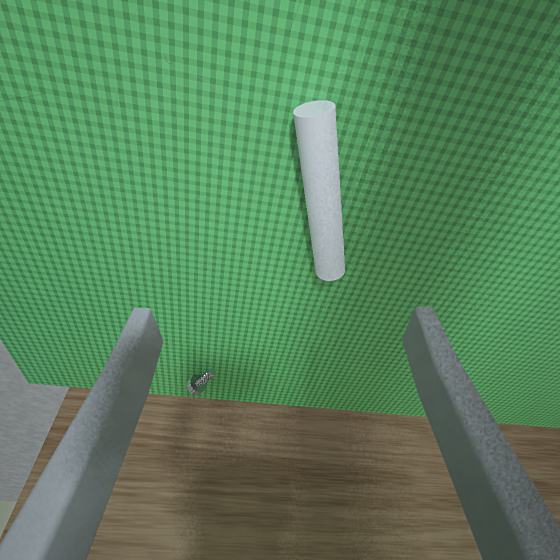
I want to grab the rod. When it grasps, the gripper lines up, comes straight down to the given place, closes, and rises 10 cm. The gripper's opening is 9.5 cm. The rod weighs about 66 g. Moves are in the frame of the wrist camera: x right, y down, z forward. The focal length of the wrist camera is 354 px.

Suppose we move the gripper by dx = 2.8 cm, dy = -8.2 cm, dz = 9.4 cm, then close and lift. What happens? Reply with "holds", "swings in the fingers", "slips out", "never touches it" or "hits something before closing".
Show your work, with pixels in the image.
Open fingertips: [251, 180] and [398, 179]
Their height above the table: 3.4 cm
Way in: clear.
Between the pads: nothing. They close 0.8 cm short of it.
Answer: never touches it

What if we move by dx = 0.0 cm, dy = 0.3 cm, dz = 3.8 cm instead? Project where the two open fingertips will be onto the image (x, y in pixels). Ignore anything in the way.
[184, 323] and [379, 322]

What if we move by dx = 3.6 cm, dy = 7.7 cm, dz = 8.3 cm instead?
[262, 433] and [417, 432]

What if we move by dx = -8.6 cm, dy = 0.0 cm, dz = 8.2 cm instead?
[63, 308] and [218, 308]

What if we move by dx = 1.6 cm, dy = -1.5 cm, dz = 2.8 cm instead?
[212, 285] and [419, 284]

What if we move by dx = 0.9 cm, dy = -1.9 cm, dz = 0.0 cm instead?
[181, 275] and [431, 274]

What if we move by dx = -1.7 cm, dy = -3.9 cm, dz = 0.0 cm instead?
[112, 222] and [362, 220]

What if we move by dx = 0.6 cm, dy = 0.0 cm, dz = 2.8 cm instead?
[192, 317] and [398, 316]
